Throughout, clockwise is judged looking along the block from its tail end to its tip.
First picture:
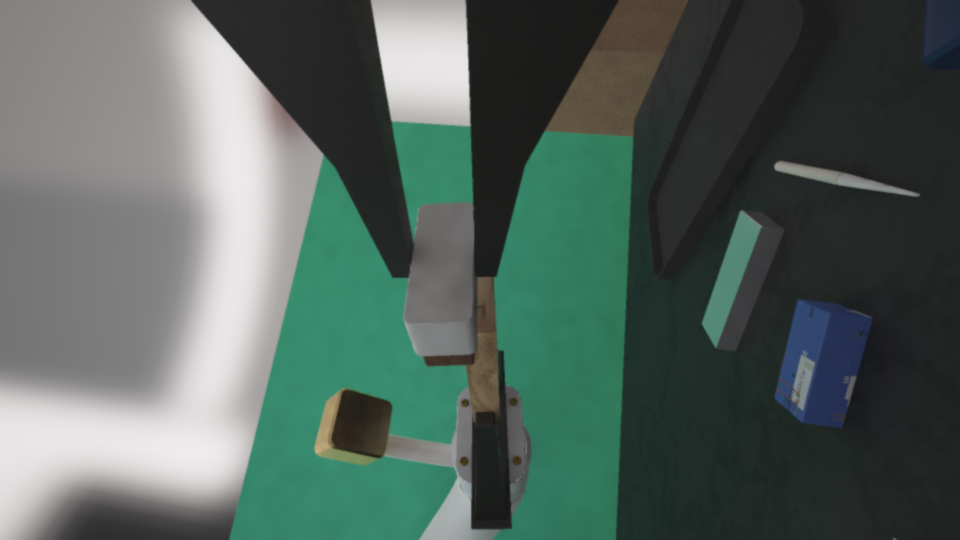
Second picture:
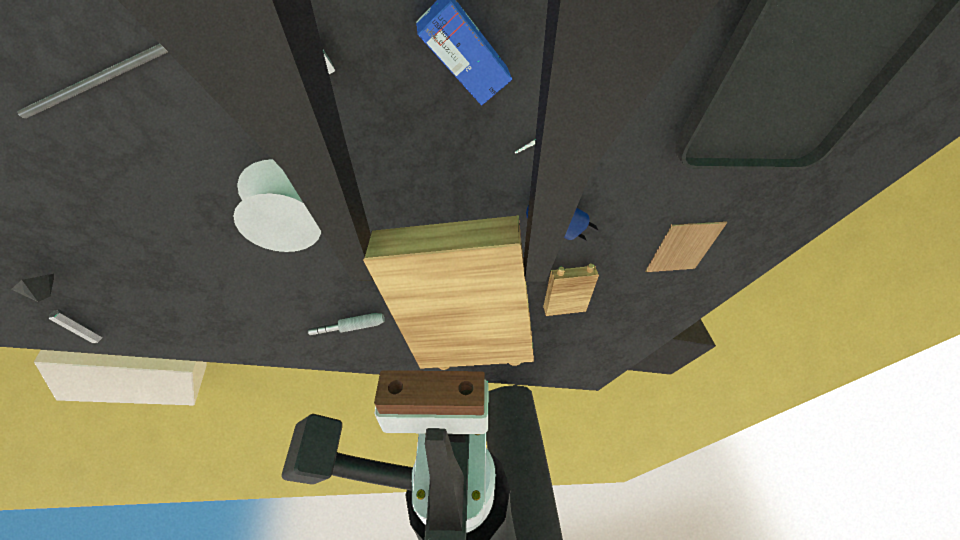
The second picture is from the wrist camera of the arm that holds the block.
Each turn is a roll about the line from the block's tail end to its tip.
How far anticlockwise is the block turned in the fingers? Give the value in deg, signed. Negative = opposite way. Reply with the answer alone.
0
